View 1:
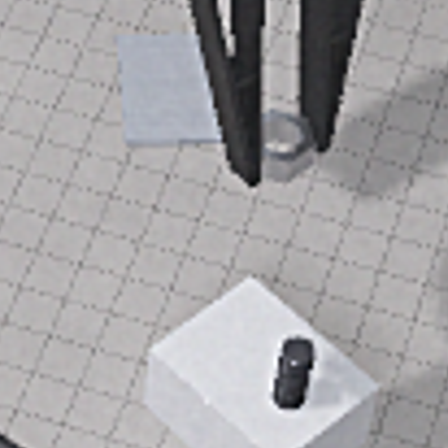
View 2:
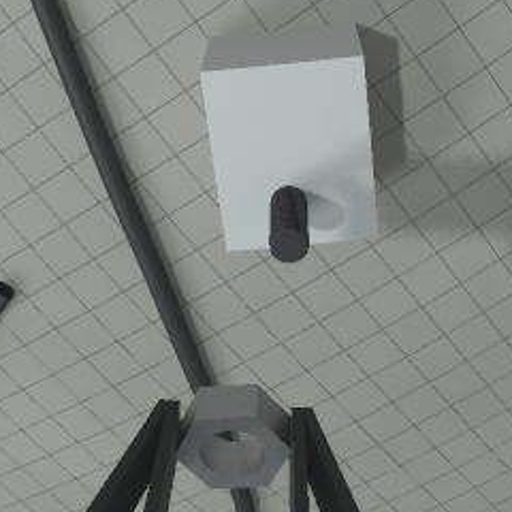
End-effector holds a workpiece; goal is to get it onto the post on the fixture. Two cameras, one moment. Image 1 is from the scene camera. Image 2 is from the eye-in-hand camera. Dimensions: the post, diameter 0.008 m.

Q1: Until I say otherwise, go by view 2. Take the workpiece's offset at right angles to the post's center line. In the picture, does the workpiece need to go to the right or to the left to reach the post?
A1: It needs to go to the right.

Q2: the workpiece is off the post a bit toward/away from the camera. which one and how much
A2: toward, 9.3 mm
